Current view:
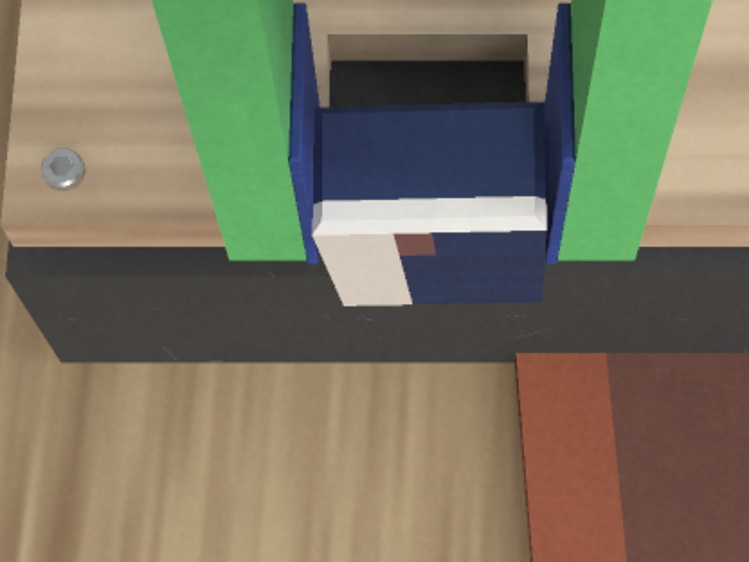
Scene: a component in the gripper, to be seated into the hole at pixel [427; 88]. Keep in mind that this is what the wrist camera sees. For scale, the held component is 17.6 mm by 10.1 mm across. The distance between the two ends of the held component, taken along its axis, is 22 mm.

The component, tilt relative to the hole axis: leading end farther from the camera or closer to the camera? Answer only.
Farther

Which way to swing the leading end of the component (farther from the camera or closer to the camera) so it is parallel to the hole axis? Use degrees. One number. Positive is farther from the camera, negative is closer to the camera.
-9

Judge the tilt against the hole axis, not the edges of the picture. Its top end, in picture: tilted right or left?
left

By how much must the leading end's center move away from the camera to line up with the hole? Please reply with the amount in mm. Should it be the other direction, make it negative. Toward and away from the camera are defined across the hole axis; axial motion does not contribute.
19

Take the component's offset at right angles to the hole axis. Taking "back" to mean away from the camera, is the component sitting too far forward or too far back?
too far forward
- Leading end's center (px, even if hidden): (443,251)
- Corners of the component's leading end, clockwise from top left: (354,208), (531,204), (532,295), (354,299)
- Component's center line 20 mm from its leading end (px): (429,174)
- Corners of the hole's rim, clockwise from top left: (327,34), (527,34), (529,143), (324,143)
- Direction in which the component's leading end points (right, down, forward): [0.06, 0.15, 0.99]
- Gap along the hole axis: 3 mm
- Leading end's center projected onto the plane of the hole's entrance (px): (442,267)
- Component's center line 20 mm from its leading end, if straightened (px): (444,138)
